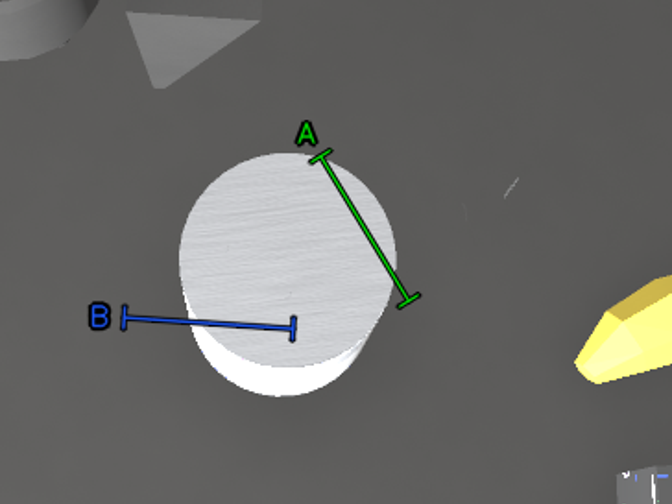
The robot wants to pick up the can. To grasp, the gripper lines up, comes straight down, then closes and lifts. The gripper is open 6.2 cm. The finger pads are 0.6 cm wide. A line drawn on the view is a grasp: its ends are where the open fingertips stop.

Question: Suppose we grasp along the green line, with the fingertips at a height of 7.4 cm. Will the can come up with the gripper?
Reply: No.
